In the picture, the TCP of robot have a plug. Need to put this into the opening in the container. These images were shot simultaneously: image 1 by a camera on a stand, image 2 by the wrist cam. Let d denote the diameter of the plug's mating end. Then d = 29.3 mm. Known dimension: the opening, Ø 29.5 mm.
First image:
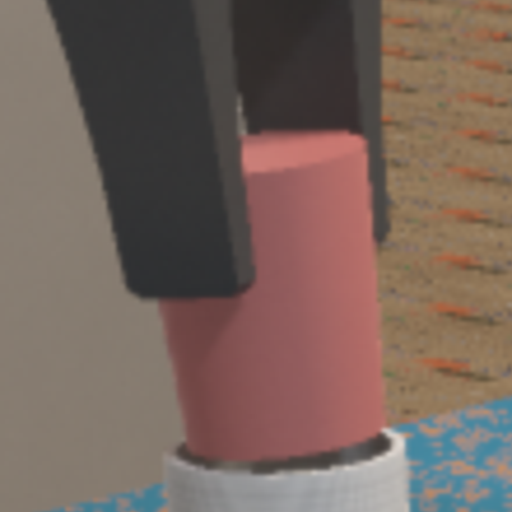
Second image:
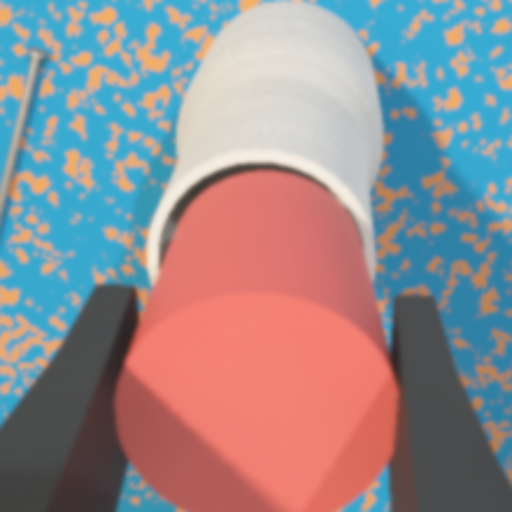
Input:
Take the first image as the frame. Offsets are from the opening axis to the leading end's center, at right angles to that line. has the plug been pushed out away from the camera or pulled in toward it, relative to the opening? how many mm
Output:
pulled in toward the camera, 1 mm
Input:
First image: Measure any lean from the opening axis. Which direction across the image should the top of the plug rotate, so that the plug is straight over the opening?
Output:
Right
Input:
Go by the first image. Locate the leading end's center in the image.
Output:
(286, 435)
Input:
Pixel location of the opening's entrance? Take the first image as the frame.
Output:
(285, 447)
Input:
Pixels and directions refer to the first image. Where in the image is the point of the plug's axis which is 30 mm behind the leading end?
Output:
(257, 219)
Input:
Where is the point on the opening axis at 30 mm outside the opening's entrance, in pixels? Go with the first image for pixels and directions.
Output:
(272, 231)
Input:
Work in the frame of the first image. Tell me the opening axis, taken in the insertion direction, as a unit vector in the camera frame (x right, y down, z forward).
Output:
[0.00, 0.96, 0.29]
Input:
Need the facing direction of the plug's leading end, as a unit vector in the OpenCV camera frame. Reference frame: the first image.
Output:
[0.07, 0.95, 0.29]
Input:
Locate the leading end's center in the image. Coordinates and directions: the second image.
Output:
(267, 261)
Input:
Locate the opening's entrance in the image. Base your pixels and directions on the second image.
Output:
(261, 262)
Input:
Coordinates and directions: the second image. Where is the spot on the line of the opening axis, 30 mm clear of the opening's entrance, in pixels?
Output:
(246, 359)
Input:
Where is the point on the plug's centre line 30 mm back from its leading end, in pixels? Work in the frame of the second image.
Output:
(260, 375)
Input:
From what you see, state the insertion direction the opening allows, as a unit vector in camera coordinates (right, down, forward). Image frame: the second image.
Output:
[0.04, -0.47, 0.88]
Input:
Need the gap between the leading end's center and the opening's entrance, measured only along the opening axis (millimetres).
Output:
2 mm
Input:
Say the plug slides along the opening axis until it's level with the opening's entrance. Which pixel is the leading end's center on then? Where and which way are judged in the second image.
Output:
(268, 256)
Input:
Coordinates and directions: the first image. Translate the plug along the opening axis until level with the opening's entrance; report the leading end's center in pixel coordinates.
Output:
(287, 449)
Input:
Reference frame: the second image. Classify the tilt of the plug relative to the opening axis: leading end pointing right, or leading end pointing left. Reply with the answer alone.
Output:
left
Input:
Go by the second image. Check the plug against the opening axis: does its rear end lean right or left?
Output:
right
